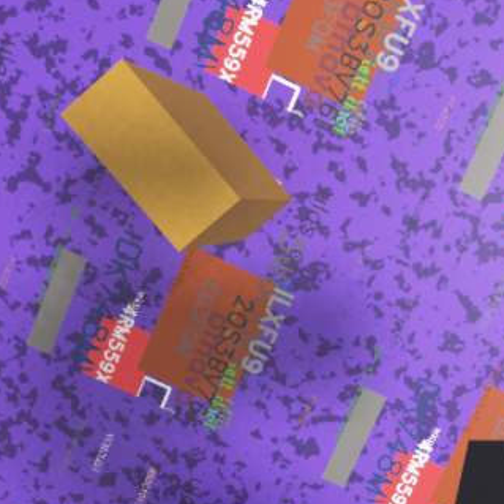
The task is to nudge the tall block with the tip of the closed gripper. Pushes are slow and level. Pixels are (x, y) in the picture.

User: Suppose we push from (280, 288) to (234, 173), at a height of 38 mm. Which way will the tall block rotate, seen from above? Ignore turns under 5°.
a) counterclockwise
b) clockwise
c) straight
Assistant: a
